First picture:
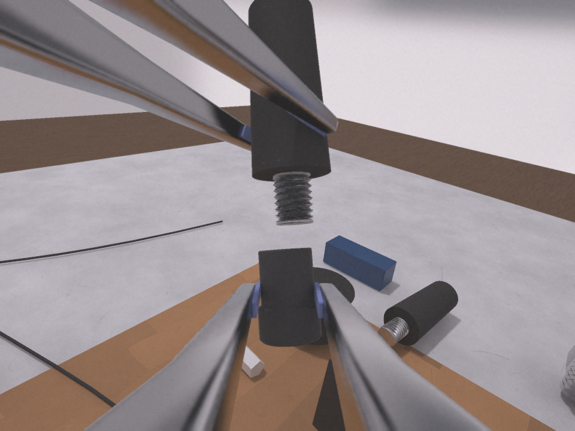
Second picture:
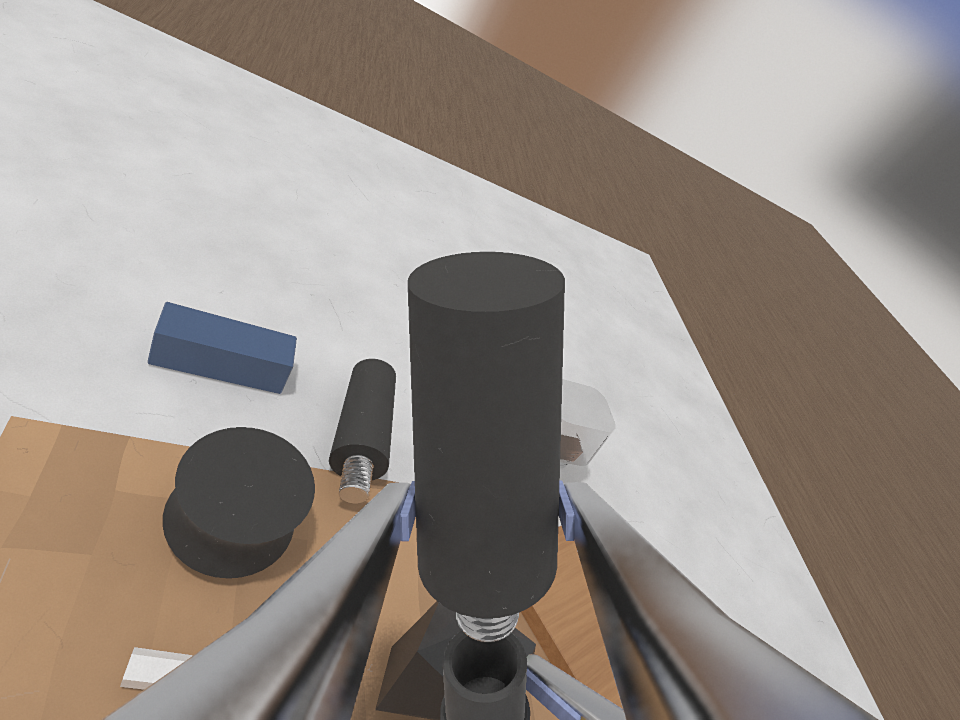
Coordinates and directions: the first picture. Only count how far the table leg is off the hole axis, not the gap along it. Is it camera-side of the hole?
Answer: No.
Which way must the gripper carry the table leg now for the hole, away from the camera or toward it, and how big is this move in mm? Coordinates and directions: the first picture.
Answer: Toward the camera, 3 mm.
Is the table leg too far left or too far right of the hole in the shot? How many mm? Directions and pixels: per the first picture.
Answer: Right, 5 mm
